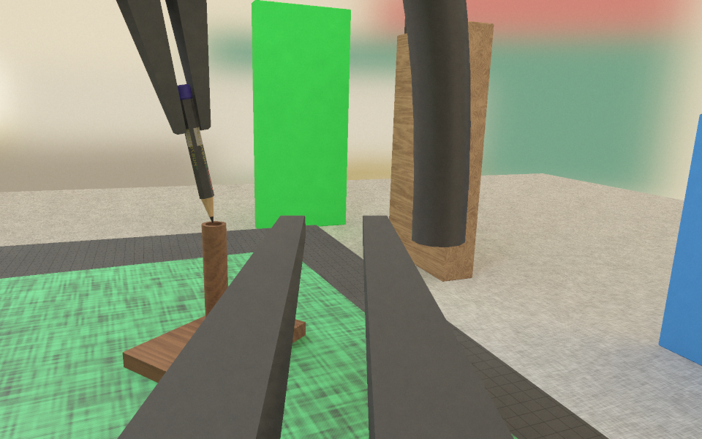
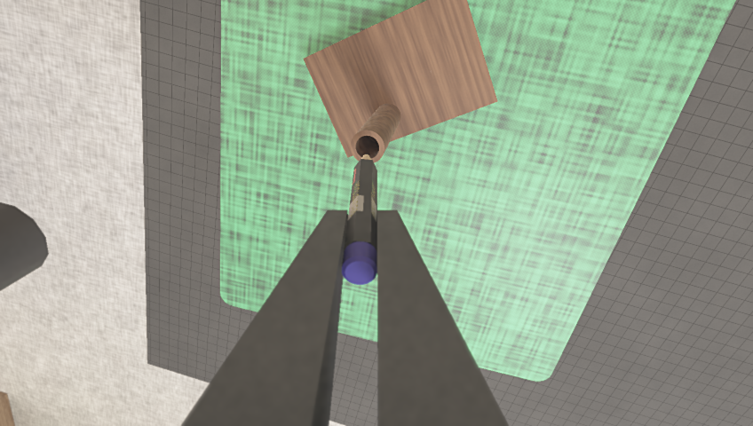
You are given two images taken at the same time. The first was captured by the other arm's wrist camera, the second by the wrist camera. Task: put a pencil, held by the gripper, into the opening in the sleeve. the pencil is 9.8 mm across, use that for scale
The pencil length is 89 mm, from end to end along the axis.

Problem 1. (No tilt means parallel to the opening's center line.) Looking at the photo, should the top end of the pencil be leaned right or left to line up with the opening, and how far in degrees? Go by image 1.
Right, 10°

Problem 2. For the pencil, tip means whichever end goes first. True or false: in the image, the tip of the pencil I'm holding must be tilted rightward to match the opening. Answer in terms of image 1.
False

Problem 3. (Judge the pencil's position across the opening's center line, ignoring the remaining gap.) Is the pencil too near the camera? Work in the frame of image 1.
No
